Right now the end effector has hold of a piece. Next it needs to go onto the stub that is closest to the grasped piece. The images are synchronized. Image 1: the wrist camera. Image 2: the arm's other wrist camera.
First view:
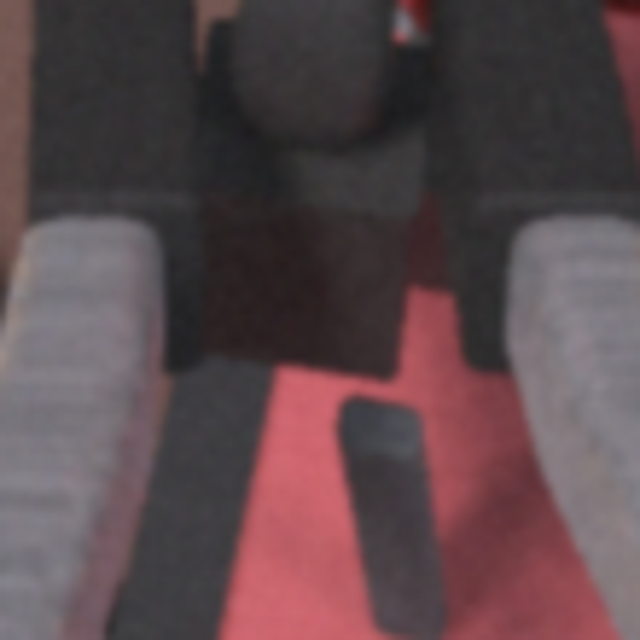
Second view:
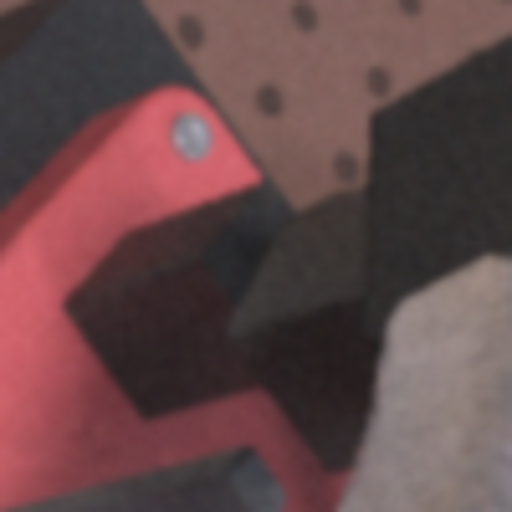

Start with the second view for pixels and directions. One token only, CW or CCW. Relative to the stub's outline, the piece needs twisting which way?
CW

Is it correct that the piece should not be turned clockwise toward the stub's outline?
No
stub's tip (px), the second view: (263,482)
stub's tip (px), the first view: (377,421)

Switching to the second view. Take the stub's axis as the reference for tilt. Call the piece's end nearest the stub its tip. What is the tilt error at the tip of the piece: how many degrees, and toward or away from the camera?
9° toward the camera

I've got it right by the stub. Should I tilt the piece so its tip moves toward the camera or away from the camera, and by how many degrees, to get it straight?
Tip away from the camera, 9°
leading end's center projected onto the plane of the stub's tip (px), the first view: (305,317)
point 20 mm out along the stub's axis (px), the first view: (358,302)

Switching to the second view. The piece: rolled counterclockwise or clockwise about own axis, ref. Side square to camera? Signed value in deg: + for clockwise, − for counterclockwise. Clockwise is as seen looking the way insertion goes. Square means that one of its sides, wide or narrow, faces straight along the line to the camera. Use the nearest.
-34
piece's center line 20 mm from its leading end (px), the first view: (309,119)
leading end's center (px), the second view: (304,351)
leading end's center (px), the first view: (298,285)

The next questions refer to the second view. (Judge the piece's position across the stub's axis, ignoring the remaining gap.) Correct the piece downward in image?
Yes

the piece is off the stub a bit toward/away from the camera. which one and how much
away, 2 mm
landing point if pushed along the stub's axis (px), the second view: (256,365)
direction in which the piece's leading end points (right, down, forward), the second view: [-0.76, 0.37, 0.53]
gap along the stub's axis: 5 mm

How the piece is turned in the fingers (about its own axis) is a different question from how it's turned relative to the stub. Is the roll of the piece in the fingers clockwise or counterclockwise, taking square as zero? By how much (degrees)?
9° clockwise
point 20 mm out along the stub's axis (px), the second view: (456,434)
